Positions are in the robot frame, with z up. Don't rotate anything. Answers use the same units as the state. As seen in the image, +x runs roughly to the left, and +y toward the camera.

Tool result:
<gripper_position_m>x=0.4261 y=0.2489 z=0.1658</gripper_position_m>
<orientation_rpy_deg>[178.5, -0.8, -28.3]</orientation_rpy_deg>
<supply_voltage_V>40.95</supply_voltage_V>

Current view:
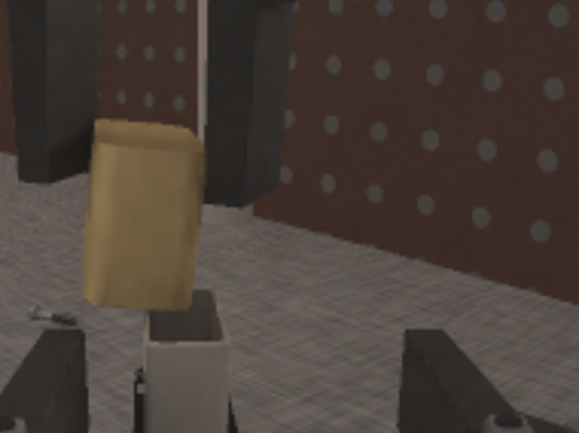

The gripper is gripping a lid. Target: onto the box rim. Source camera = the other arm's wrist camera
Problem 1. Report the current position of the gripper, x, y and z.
x=0.4261 y=0.2489 z=0.1658
